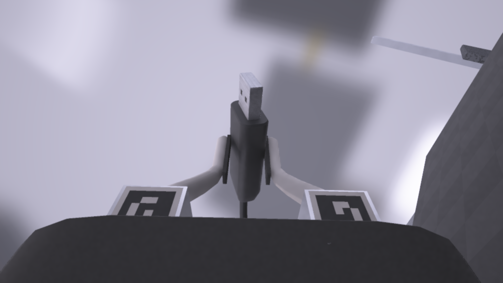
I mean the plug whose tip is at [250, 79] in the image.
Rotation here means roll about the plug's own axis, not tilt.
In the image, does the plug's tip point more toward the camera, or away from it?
Toward
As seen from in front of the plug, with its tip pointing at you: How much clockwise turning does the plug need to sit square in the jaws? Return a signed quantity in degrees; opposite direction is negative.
18
